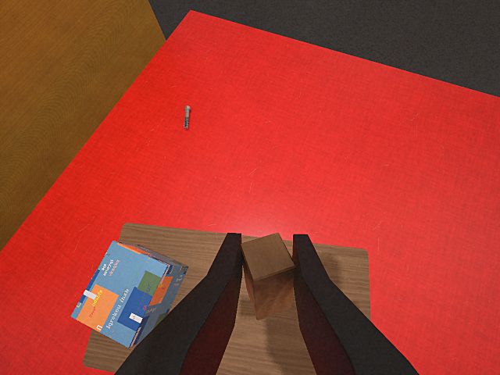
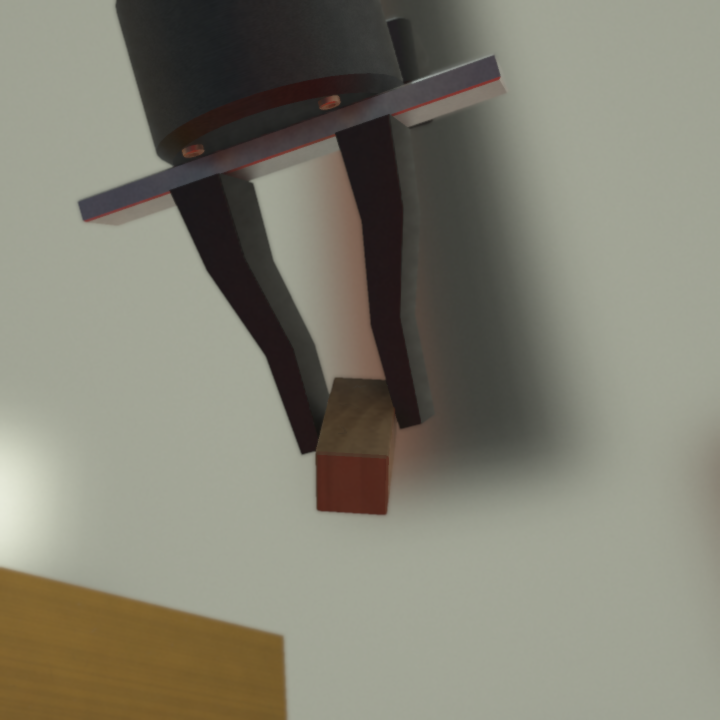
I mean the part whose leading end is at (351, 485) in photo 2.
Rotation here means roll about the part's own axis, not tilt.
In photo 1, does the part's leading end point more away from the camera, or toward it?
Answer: away

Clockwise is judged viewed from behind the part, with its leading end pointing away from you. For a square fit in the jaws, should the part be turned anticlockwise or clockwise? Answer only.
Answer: clockwise

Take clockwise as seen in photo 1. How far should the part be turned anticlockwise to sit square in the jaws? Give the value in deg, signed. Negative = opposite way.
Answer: -21
